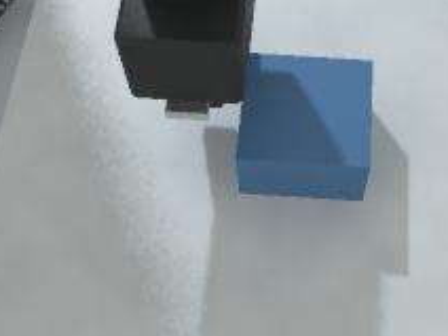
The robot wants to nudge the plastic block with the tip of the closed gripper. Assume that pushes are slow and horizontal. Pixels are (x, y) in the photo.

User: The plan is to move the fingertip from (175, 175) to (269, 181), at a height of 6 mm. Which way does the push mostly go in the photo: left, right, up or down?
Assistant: right

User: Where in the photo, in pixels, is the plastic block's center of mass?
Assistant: (305, 127)

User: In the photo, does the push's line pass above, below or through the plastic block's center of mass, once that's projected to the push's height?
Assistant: Below it

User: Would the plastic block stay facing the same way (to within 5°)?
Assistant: No
